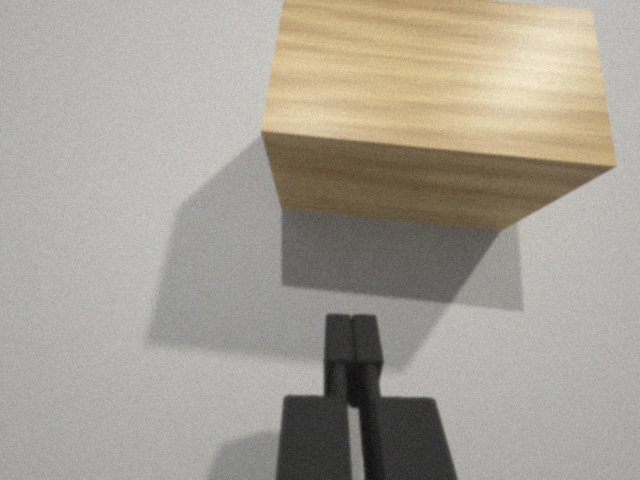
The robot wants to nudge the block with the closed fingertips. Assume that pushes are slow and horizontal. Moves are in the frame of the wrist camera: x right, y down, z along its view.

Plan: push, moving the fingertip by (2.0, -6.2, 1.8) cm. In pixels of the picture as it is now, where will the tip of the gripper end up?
(401, 149)

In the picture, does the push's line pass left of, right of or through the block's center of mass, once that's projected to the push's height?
Through it

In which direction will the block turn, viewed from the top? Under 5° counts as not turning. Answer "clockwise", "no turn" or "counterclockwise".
no turn
